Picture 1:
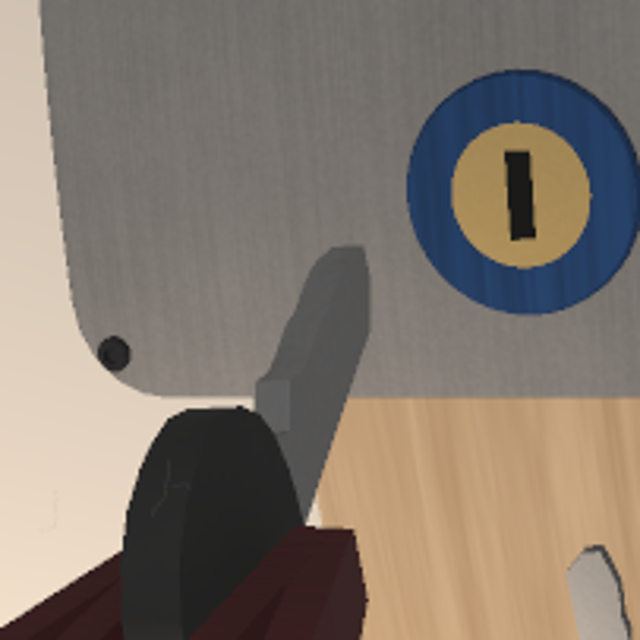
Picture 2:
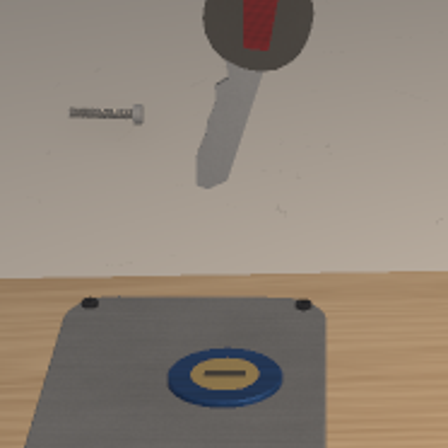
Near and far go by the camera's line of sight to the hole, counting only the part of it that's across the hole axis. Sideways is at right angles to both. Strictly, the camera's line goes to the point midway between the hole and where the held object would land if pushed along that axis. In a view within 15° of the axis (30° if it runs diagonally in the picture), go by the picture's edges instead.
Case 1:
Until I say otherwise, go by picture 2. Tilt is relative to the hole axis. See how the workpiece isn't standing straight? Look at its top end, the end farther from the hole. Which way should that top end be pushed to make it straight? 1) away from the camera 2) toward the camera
2
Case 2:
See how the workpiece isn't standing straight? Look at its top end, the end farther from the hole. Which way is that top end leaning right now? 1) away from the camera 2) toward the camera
1
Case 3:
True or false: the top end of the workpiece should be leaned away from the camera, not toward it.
False
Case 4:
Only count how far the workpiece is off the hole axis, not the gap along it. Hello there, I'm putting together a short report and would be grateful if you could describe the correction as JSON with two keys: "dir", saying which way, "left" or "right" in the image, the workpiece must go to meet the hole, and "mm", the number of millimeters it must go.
{"dir": "right", "mm": 3.7}
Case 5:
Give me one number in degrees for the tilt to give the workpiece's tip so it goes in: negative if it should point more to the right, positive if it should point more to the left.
-19°
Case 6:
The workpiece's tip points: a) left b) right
a
